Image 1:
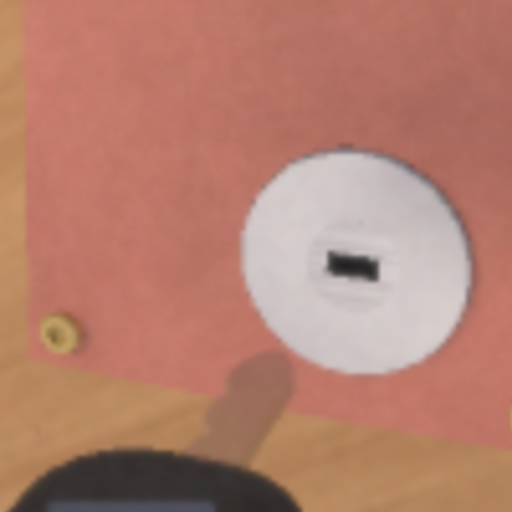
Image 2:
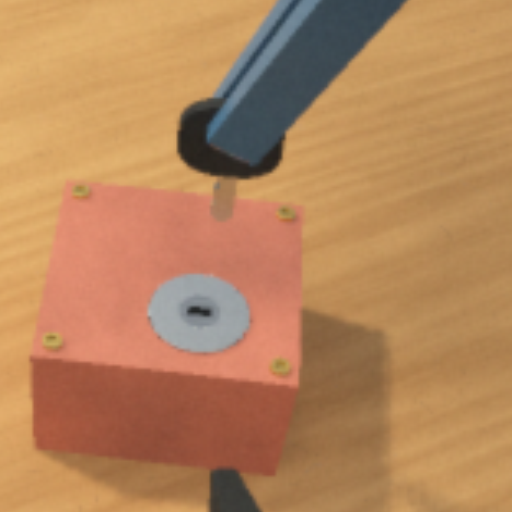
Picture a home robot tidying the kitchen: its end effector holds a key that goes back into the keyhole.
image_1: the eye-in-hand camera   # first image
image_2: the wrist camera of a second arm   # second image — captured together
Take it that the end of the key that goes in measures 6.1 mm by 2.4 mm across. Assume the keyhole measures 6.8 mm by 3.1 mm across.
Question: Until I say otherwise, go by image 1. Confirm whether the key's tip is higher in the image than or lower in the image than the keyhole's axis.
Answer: higher
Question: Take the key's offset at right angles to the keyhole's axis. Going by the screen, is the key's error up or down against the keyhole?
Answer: The error is up on the screen.
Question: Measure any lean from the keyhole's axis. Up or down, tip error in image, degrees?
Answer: Up 8°
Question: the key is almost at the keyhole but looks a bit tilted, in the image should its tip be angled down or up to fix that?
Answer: its tip should be angled down.
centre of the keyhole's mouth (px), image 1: (353, 266)
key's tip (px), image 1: (277, 360)
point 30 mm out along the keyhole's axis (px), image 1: (271, 364)
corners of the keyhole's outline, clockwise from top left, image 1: (327, 250), (380, 258), (378, 282), (326, 274)
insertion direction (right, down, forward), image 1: [0.44, -0.20, 0.87]
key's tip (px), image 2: (220, 218)
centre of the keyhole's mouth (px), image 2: (199, 311)
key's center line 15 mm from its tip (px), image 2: (224, 184)
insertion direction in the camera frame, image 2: [0.02, 0.53, 0.84]
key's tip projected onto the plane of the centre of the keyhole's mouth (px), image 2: (208, 303)
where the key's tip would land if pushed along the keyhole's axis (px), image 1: (373, 244)
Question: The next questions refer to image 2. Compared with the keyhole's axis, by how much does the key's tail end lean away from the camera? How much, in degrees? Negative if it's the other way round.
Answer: -8
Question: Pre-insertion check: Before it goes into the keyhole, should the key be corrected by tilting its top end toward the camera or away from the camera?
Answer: Its top end should be tilted 8° away from the camera.
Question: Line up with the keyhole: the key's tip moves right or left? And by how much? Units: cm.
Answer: 0.23 cm left
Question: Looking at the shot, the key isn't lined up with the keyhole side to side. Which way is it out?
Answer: Right
